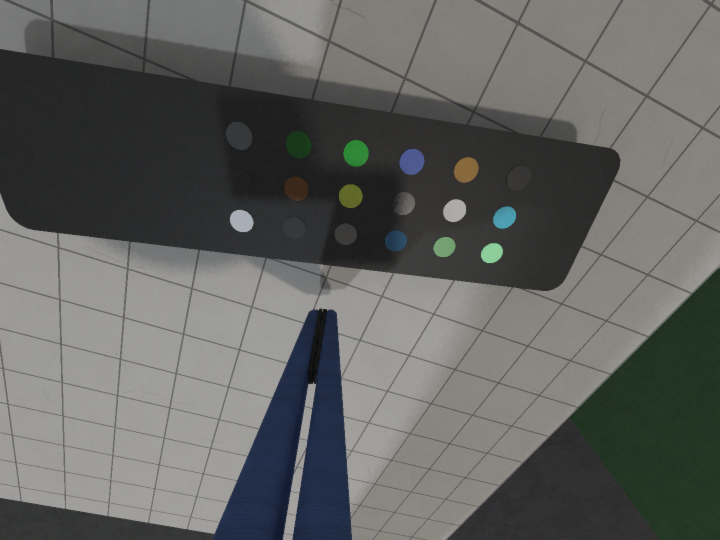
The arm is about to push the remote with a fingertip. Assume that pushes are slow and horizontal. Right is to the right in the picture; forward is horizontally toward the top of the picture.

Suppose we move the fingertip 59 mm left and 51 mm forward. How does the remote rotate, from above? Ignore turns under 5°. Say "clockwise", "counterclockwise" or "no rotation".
clockwise
